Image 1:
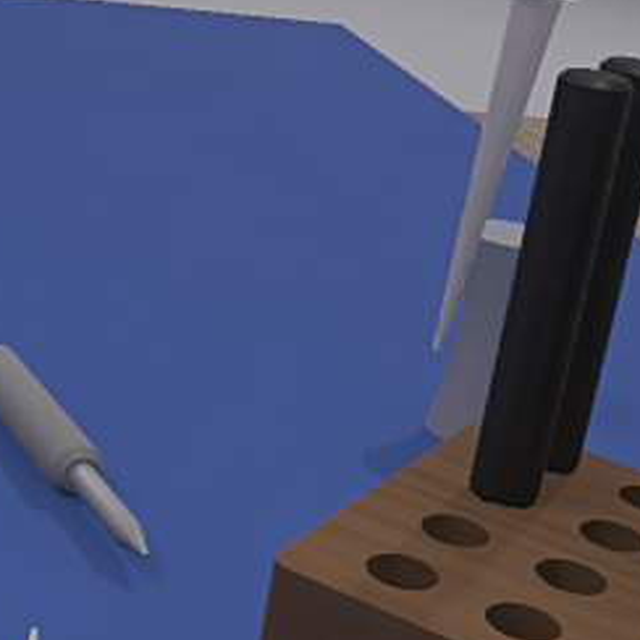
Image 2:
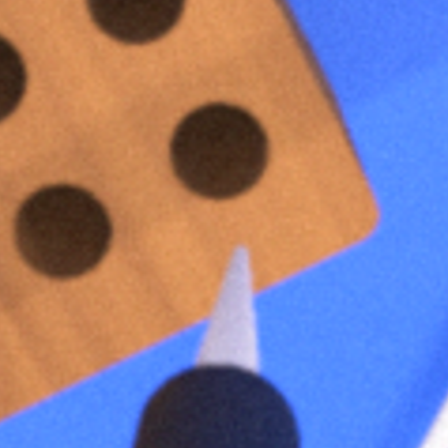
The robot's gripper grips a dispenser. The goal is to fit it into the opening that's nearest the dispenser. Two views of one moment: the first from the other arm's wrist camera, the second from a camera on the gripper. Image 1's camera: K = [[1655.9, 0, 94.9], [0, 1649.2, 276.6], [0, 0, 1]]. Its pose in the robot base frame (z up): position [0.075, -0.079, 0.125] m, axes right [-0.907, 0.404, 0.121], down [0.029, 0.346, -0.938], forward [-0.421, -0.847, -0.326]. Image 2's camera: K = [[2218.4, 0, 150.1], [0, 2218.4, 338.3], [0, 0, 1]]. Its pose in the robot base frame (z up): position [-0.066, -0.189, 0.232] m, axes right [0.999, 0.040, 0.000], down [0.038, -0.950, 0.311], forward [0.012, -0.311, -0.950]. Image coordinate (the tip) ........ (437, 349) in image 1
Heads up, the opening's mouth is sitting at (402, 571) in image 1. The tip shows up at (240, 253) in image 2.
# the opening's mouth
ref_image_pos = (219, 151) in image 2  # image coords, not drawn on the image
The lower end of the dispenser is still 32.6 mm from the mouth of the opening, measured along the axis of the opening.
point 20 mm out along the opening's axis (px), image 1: (429, 439)
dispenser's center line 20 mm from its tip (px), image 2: (232, 317)
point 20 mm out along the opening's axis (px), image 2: (225, 202)
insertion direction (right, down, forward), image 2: [0.00, -0.31, 0.95]
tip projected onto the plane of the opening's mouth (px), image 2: (227, 162)
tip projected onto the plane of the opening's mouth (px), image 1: (392, 568)
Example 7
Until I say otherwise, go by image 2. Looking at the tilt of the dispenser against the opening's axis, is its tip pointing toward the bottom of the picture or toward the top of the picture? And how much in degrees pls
2 deg down
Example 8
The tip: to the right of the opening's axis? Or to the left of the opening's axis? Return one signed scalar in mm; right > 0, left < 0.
1
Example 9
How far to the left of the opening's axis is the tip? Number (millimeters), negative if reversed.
-1
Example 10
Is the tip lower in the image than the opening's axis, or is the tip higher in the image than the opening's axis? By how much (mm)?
1 mm lower
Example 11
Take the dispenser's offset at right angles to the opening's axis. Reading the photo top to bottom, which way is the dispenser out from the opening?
Toward the bottom
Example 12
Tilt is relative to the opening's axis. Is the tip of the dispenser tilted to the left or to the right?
The tip is tilted to the right.
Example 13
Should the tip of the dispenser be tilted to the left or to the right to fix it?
The tip should be tilted to the left.
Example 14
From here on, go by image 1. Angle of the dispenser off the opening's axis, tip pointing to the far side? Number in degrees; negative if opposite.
-1
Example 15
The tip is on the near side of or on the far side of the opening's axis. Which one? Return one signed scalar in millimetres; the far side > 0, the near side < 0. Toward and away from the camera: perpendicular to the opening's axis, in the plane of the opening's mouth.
0
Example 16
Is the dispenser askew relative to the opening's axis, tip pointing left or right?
left
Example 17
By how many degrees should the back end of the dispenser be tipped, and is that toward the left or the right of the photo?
4°, toward the left.
